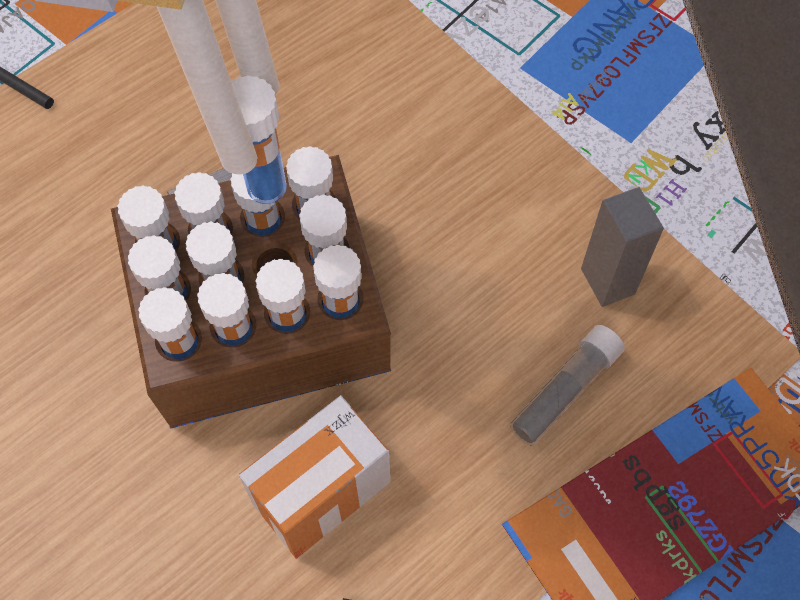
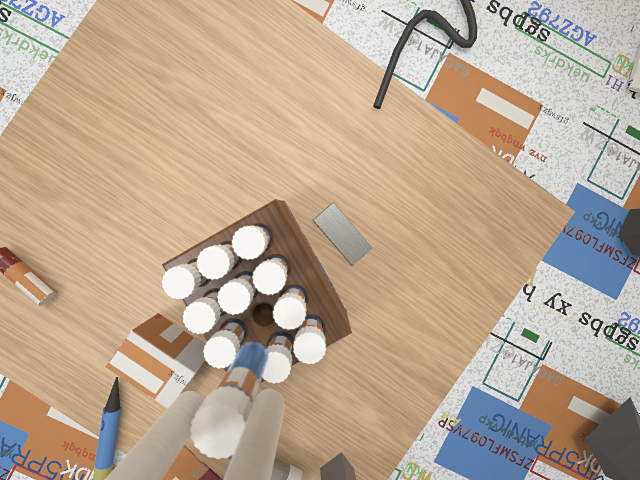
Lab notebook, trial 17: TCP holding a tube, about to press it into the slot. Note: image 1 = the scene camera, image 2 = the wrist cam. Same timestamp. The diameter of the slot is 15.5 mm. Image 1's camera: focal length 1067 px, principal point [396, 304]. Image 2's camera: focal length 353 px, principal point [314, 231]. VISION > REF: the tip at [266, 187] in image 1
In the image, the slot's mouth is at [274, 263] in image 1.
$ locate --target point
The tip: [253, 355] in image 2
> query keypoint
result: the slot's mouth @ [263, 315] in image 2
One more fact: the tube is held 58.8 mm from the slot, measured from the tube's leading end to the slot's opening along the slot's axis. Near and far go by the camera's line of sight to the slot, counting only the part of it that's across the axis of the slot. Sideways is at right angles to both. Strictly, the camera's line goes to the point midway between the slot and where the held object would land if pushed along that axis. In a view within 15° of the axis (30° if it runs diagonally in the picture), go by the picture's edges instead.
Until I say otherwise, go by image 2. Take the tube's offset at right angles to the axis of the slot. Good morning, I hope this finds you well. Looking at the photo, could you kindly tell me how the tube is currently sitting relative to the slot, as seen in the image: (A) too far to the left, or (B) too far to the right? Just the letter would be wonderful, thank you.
B
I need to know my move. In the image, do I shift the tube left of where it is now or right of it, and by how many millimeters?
Left of it, 4.9 mm
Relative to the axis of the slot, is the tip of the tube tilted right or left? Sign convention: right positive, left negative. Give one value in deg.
0
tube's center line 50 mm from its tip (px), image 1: [250, 113]
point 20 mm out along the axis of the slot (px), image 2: [258, 325]
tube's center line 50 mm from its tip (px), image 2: [225, 416]
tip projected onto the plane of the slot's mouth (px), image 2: [270, 318]
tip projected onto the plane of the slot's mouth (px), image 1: [281, 254]
